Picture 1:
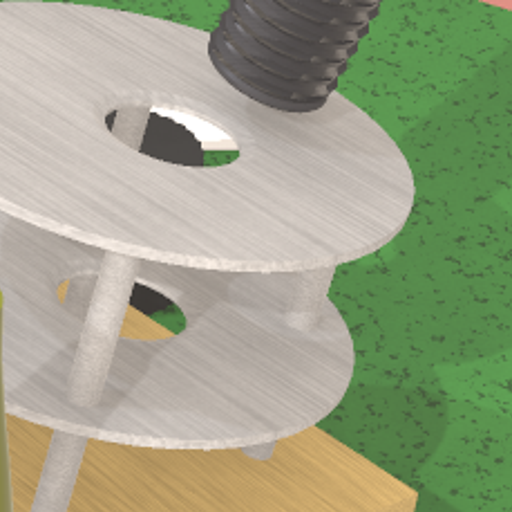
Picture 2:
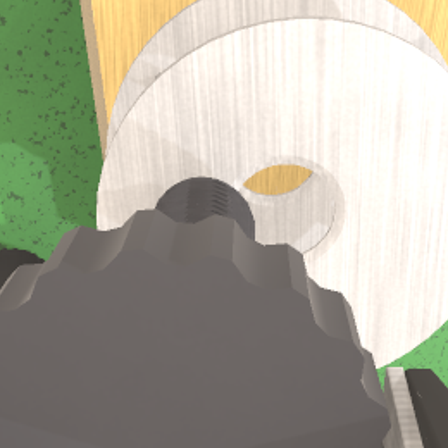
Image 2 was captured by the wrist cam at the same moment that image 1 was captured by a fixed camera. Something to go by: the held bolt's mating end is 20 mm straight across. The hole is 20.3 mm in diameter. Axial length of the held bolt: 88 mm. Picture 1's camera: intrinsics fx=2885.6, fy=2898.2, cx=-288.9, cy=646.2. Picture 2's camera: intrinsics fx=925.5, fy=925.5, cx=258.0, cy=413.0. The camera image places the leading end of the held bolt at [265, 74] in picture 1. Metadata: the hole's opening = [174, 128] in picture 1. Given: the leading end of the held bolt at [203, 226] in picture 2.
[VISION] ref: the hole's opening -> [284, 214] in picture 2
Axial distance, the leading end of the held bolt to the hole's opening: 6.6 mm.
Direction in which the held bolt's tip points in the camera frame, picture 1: [-0.33, 0.69, 0.64]
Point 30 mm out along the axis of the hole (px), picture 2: [298, 295]
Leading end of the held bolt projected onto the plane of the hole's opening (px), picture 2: [202, 211]

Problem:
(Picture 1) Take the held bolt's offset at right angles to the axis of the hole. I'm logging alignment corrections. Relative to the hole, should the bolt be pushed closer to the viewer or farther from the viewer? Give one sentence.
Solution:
It should be pushed closer to the viewer.

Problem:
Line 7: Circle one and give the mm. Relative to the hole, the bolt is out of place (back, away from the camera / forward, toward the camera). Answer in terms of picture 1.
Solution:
Back, away from the camera, 12 mm
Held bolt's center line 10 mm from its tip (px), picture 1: [296, 17]
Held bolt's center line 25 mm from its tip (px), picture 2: [196, 271]
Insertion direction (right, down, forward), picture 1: [-0.17, 0.80, 0.58]

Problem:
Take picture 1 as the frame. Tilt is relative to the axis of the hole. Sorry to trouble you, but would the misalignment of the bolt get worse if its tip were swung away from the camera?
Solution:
Yes
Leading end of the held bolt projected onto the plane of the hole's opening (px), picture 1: [252, 115]

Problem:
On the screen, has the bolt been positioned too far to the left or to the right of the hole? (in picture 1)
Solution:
It has been positioned too far to the right.

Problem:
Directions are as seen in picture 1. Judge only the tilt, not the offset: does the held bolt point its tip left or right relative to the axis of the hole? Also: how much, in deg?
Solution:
11° left

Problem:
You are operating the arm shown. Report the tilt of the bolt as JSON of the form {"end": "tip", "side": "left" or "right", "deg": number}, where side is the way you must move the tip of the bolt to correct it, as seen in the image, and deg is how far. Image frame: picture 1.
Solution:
{"end": "tip", "side": "right", "deg": 11}
